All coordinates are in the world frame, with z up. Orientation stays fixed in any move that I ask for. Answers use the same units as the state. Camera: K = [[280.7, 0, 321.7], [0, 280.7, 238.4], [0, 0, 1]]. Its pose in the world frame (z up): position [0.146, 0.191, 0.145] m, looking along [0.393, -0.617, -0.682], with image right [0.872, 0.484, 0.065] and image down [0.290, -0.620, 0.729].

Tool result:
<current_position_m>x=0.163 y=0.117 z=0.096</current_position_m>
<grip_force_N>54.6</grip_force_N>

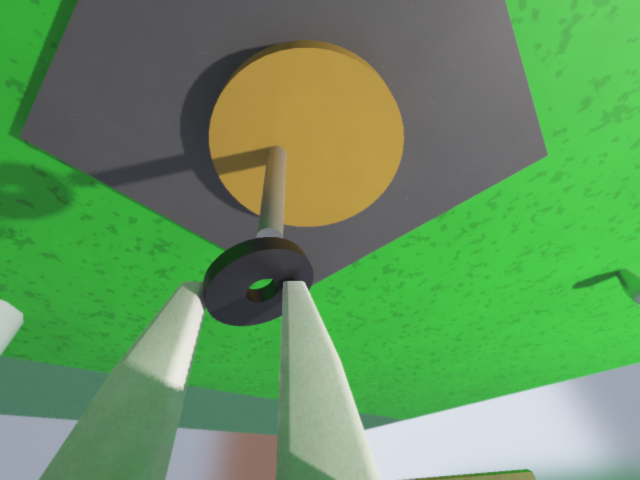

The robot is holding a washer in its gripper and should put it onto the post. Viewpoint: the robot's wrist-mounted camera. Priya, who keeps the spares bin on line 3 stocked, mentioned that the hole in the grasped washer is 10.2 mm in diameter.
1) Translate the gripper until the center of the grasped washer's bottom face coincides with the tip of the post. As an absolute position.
x=0.165 y=0.119 z=0.079

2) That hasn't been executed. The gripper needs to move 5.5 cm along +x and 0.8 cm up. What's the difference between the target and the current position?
x=0.055 y=0.000 z=0.008
